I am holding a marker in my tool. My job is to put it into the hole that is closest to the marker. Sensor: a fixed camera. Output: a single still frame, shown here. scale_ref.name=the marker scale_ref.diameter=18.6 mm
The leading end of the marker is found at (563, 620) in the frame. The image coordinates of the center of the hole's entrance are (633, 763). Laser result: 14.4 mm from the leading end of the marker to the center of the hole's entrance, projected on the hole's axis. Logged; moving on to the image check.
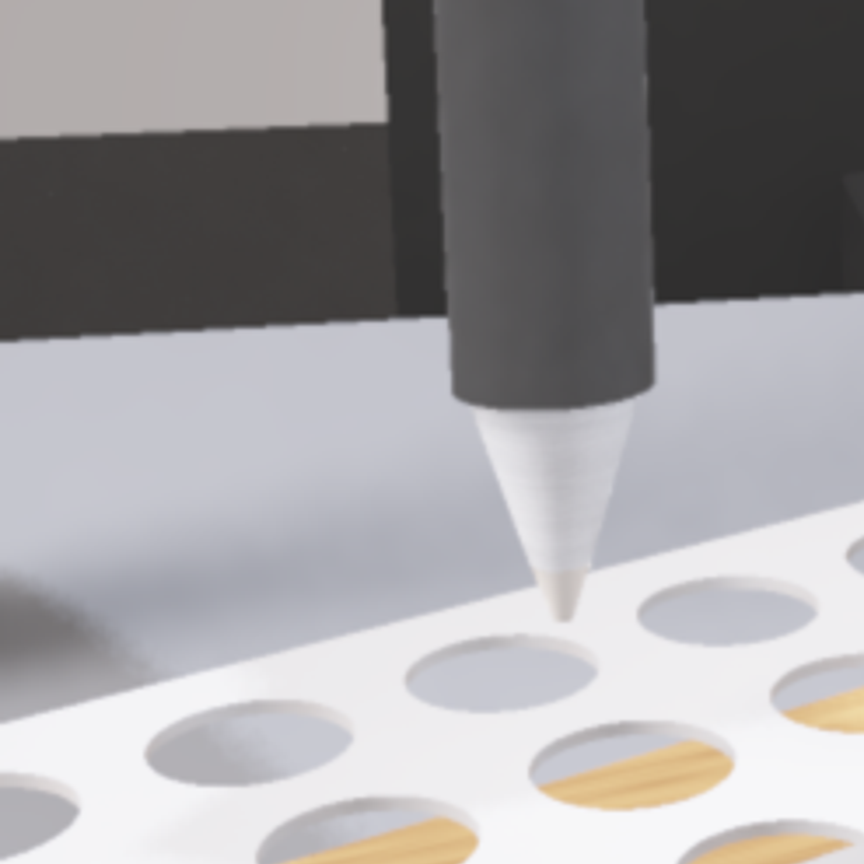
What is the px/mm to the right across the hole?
10.8
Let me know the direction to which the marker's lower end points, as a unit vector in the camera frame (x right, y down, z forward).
[0.01, 0.99, 0.16]
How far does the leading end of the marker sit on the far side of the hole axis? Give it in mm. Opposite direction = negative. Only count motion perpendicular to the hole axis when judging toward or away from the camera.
1.3
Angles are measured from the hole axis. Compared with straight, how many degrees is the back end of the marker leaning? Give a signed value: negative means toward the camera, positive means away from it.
+4°
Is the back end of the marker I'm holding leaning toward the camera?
No.
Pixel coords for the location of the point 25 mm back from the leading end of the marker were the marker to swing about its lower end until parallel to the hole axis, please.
(553, 364)
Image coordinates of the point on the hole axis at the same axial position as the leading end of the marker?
(628, 621)
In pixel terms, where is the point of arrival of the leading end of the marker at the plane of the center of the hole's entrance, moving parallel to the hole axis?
(568, 762)
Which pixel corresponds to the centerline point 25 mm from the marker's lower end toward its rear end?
(553, 359)
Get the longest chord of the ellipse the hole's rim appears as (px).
209
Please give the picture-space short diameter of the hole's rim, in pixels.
90
